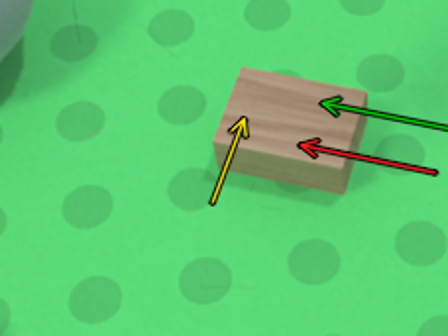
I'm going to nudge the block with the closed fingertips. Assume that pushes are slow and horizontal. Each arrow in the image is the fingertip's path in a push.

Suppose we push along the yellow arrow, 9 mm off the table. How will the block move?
It slides, and turns clockwise by about 40° (seen from above).
